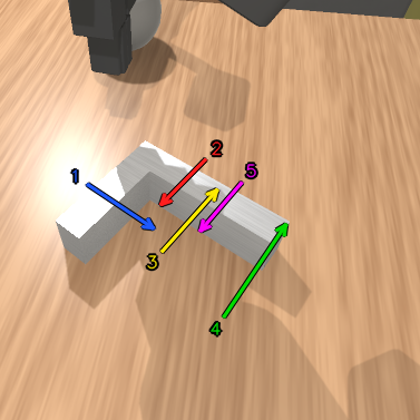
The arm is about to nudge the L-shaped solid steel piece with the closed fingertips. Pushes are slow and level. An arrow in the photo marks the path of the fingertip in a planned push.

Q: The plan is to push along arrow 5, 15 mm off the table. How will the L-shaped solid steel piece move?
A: It slides, and turns clockwise by about 35° (seen from above).
